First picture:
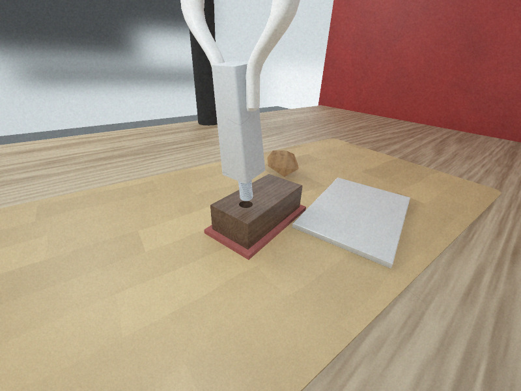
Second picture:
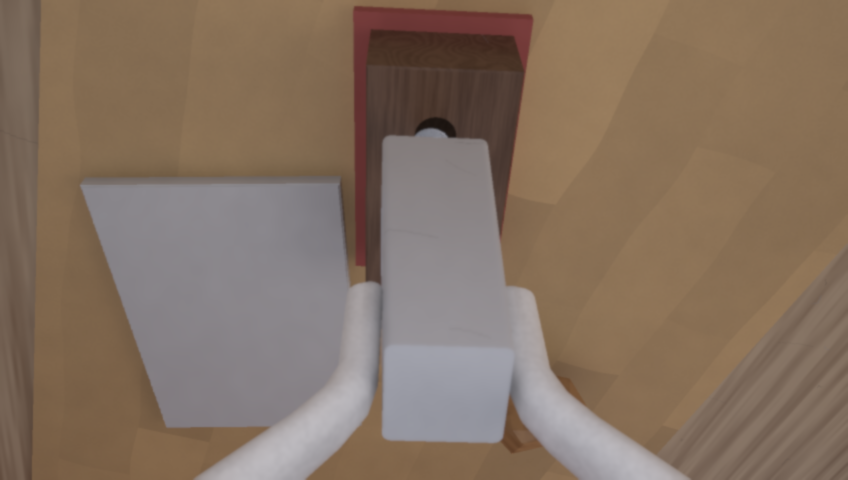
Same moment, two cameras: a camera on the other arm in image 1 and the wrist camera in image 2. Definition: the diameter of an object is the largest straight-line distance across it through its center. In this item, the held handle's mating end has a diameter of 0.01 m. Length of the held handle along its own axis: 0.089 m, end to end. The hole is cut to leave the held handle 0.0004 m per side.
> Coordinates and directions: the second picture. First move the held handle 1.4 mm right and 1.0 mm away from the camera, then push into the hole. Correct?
No. Tilt the held handle's back end 8° away from the camera, pivoting on its leading end. Then make that move, and slide it straight in.
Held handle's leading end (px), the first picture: (246, 197)
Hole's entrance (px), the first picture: (245, 204)
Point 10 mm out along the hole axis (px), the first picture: (245, 193)
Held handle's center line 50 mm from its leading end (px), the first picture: (240, 134)
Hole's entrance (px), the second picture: (435, 136)
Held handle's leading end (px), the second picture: (430, 146)
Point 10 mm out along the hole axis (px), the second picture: (436, 156)
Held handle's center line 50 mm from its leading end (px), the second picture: (436, 249)
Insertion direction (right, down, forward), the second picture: [-0.01, -0.61, 0.79]
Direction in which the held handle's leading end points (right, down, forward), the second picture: [-0.02, -0.50, 0.87]
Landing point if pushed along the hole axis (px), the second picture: (429, 132)
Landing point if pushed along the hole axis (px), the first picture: (246, 205)

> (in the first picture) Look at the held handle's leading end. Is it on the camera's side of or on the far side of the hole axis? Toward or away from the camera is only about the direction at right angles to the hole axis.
Camera's side
